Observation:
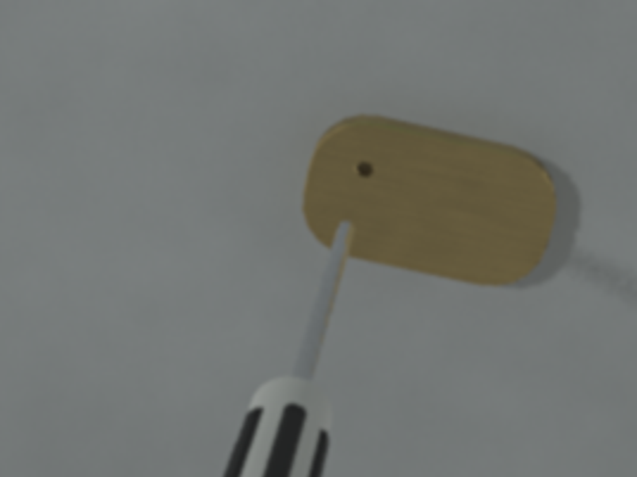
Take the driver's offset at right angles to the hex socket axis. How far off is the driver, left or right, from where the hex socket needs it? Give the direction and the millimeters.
1 mm left
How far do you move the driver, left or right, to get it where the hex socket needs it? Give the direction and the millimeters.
1 mm right
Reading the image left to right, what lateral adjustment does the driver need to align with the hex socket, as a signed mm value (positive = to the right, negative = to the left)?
+1 mm
